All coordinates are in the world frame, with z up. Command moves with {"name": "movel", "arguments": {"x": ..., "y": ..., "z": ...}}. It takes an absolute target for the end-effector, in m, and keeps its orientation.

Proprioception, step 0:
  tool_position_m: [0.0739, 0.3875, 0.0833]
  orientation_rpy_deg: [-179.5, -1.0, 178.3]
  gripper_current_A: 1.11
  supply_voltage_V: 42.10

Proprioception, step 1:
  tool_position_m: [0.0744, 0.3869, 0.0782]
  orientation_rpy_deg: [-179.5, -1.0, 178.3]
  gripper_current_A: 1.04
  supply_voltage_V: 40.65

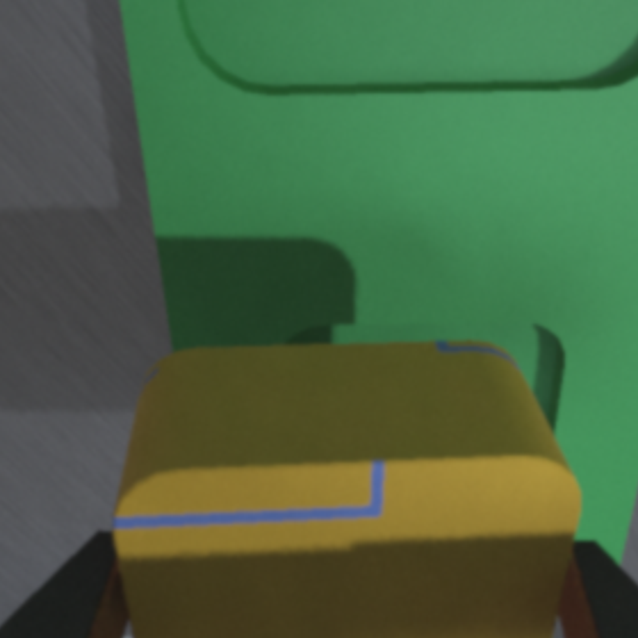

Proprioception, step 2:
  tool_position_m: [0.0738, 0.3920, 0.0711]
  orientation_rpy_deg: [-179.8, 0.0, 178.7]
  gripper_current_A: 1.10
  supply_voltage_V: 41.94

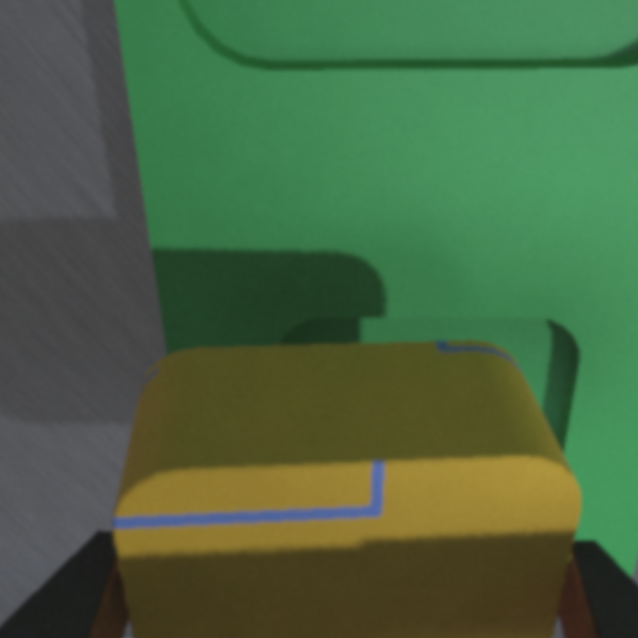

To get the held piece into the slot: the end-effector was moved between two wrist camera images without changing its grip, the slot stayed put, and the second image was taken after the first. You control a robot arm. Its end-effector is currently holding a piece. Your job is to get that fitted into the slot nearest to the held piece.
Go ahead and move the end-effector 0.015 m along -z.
{"name": "movel", "arguments": {"x": 0.0738, "y": 0.3920, "z": 0.0561}}
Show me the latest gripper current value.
1.10 A
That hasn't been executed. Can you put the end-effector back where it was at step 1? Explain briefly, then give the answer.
Now at [0.0738, 0.3920, 0.0711]
Move by [0.0006, -0.0051, 0.0071]
x: 0.0738 + 0.0006 = 0.0744
y: 0.3920 - 0.0051 = 0.3869
z: 0.0711 + 0.0071 = 0.0782
Answer: {"name": "movel", "arguments": {"x": 0.0744, "y": 0.3869, "z": 0.0782}}
